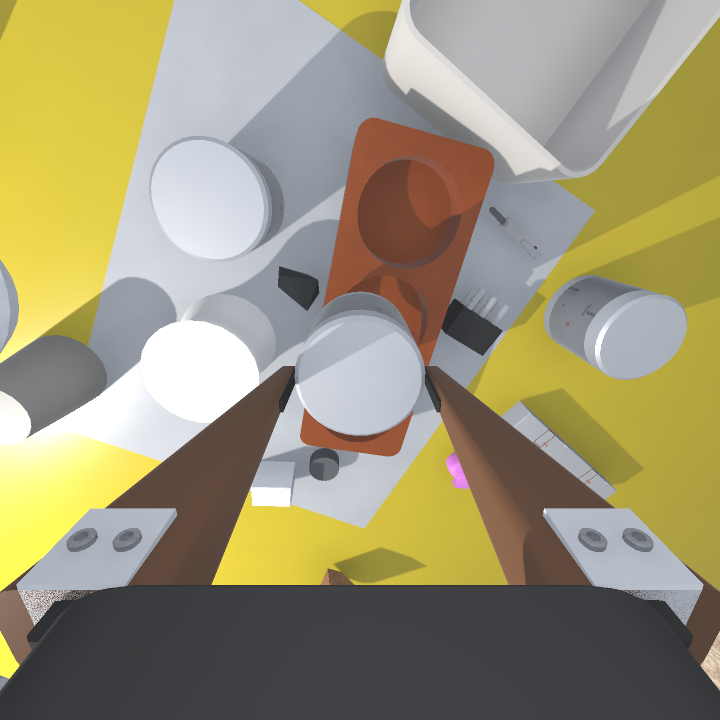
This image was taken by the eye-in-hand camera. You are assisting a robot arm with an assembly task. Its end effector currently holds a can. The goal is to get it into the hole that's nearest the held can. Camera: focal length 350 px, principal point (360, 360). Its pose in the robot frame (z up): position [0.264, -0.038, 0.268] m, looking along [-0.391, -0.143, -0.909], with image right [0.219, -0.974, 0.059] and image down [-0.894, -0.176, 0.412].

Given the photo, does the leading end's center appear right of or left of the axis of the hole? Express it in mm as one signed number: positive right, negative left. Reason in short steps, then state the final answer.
Leading end at (359, 338), hole at (381, 322)
Gap along the axis ≈ 16.7 mm
Pushed straight in, it lands at (358, 329)
Its miss has a component of 24.3 px left
Scale that way ≈ 1.49 px/mm
Offset = 24.3 / 1.49 = 16.3 mm
So: -16.3
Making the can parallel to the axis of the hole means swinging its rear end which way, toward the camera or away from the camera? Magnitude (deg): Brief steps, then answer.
Leading end at (359, 338)
50 mm back along its center line: (359, 367)
If it were straight, that would be at (365, 374)
The difference has a component of 7.8 px toward the camera
At about 1.8 px/mm, that's 7.8 / 1.8 = 4.3 mm
Its rear end leans asin(4.3 / 50) = 5° that way, so its leading end points away from the camera
So: away, 5°
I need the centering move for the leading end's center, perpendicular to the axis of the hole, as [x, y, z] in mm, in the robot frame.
[7.9, -14.2, 0.0]
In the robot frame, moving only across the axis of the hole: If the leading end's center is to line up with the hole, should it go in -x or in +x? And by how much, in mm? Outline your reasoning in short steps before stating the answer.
Move right ≈ 16.3 mm, along [0.46, -0.89, 0.00]
Move away from the camera ≈ -0.5 mm, along [-0.89, -0.46, 0.00]
x: 16.3 × 0.46 + -0.5 × -0.89 = 7.9 mm
So: +x, 7.9 mm
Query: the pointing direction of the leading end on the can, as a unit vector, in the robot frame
[-0.06, -0.07, -1.00]
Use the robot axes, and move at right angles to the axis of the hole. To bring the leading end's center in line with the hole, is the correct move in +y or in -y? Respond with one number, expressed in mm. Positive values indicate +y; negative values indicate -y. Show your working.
Move right ≈ 16.3 mm, along [0.46, -0.89, 0.00]
Move away from the camera ≈ -0.5 mm, along [-0.89, -0.46, 0.00]
y: 16.3 × -0.89 + -0.5 × -0.46 = -14.3 mm
So: -14.3
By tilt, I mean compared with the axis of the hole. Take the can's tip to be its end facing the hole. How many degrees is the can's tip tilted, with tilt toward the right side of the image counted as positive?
2°
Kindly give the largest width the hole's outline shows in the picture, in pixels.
93 px
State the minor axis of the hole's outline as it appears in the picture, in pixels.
87 px
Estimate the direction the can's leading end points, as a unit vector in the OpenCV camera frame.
[0.00, -0.34, 0.94]
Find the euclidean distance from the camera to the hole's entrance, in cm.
23.7 cm
